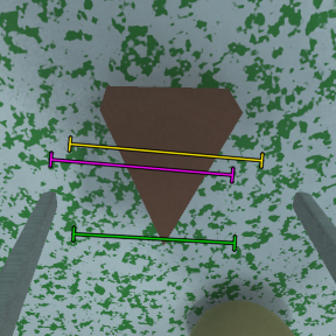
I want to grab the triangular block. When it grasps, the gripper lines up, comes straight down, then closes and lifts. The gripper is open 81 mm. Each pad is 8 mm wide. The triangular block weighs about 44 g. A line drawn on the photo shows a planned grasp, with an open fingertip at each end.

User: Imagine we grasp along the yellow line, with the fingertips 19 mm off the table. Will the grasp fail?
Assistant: No.
